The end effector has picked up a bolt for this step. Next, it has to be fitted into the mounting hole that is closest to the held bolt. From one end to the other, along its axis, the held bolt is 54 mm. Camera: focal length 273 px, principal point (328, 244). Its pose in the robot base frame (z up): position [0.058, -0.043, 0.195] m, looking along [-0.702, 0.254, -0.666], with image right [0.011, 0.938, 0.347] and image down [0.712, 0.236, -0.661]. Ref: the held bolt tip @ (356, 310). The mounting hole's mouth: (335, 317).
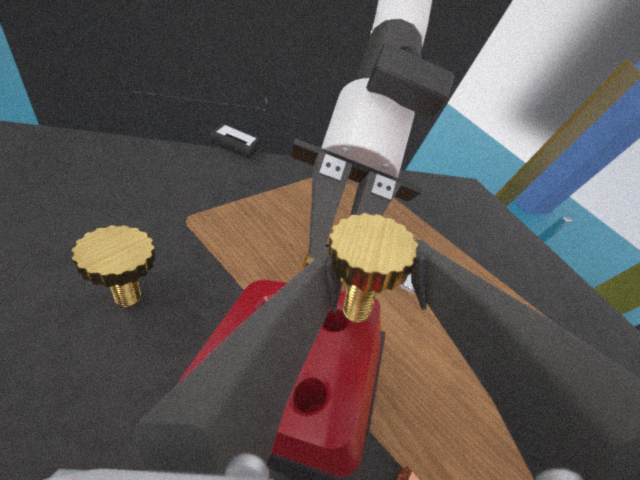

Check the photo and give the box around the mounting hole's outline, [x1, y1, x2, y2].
[321, 307, 348, 329]
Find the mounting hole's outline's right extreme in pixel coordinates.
(348, 316)
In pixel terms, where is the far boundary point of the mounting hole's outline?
(334, 307)
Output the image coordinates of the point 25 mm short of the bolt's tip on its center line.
(363, 283)
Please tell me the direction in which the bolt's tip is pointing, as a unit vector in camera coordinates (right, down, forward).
[-0.07, 0.73, 0.68]
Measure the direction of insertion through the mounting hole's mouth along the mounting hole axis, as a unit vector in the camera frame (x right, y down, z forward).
[0.12, 0.80, 0.59]
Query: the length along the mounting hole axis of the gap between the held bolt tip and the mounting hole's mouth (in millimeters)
6.3
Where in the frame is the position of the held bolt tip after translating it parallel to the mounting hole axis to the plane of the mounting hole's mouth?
(357, 317)
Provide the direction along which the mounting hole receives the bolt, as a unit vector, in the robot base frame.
[0.15, 0.45, -0.88]
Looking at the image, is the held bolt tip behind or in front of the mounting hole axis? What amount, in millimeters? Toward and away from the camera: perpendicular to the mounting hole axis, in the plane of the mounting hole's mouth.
1.9 mm in front
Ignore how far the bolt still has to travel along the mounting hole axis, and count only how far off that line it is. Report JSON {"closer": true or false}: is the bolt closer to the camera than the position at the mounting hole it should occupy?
{"closer": true}
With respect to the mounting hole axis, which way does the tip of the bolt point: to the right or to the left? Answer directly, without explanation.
left
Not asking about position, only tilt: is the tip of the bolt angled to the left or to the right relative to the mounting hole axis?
left
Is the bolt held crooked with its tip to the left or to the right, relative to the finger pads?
left
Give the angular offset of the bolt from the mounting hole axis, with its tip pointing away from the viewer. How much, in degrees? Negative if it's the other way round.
+7.2
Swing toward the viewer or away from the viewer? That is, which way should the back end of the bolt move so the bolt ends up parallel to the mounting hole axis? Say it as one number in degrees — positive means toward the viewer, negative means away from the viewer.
-7.2
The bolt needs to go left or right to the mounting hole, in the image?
Left
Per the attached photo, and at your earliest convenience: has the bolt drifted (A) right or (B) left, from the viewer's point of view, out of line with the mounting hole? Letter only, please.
A
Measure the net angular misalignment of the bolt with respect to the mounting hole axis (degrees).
12.7
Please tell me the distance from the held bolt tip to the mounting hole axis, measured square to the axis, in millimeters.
12.9
